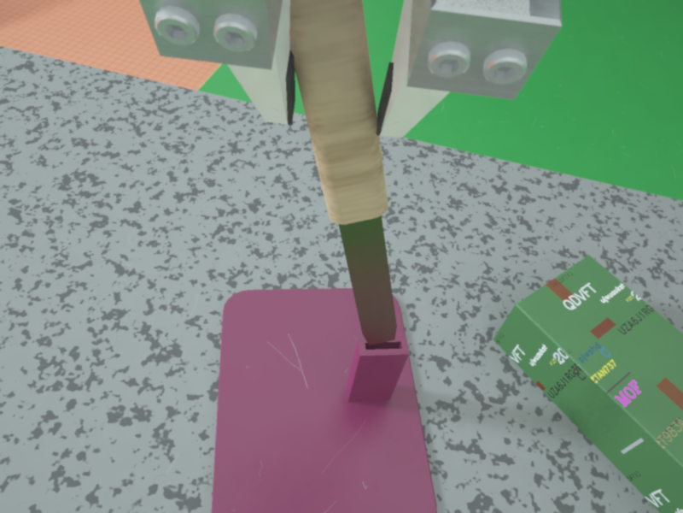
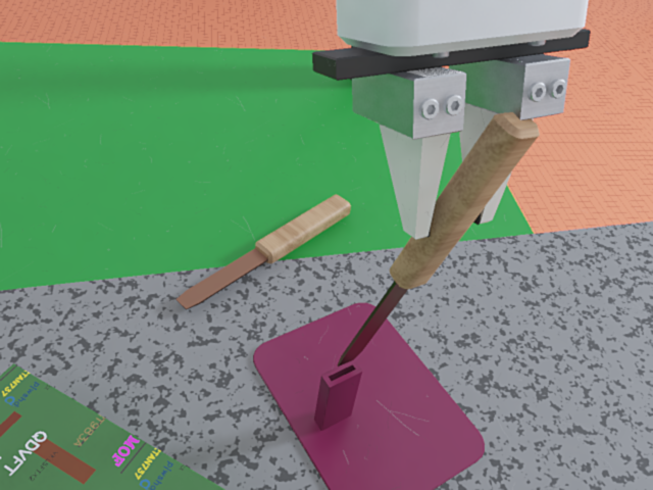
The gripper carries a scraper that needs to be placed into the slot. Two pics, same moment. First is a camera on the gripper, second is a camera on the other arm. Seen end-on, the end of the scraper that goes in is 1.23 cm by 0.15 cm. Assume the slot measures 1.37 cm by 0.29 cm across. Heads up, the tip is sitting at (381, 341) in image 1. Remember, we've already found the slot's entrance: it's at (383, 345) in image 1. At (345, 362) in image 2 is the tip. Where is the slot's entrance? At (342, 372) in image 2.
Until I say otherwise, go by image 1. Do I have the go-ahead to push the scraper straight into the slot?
No. Swing the scraper's top 16° right, pivoting on its tip. Twist it 3° clockwise, as seen from its top. Move the scraper 1.1 mm right and 1.9 mm away from the camera. Then guide it straight in.

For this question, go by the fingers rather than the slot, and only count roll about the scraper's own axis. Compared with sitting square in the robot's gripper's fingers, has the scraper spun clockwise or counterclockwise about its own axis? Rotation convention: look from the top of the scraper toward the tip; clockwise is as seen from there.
Counterclockwise
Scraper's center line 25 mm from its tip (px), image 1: (373, 297)
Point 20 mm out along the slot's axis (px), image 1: (393, 316)
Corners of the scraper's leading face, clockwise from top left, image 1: (368, 343), (394, 338), (394, 340), (368, 345)
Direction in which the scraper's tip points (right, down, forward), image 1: [0.16, 0.70, 0.70]
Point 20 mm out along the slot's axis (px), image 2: (347, 347)
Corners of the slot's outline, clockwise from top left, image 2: (328, 376), (352, 364), (356, 369), (331, 381)
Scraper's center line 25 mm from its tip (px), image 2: (367, 331)
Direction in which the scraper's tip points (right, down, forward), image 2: [-0.37, 0.67, 0.65]
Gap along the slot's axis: 5.2 mm
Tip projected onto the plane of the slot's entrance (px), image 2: (343, 369)
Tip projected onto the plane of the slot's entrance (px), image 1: (379, 348)
